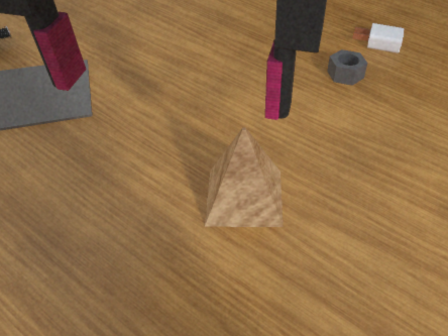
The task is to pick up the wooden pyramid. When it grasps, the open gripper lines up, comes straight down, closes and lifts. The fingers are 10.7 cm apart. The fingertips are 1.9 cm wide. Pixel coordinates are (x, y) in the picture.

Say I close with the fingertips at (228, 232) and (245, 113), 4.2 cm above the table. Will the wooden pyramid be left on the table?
No.
